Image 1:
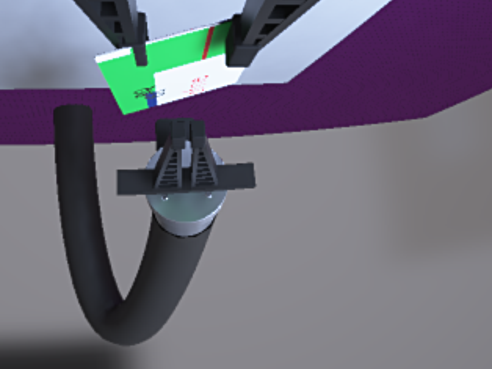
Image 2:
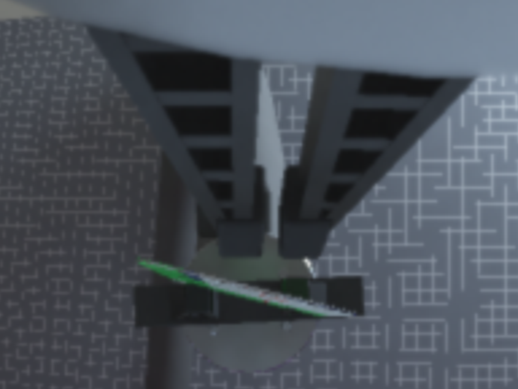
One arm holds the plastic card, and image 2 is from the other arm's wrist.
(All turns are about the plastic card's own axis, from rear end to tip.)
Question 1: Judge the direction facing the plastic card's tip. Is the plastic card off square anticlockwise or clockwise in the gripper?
Clockwise
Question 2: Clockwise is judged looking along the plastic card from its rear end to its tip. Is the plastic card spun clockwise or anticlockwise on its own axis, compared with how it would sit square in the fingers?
Anticlockwise
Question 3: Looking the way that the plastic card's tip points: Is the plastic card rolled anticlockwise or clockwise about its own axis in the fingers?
Anticlockwise
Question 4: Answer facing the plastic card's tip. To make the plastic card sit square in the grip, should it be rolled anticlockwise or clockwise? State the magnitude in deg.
Anticlockwise, 17 deg
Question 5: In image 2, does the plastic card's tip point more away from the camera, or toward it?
Toward
